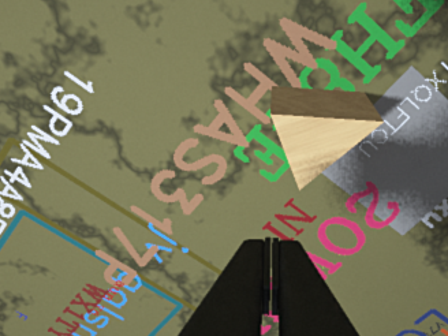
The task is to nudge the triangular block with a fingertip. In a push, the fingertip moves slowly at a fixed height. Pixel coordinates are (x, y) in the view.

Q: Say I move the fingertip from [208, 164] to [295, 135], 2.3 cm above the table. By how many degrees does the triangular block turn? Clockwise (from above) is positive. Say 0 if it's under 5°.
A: 0
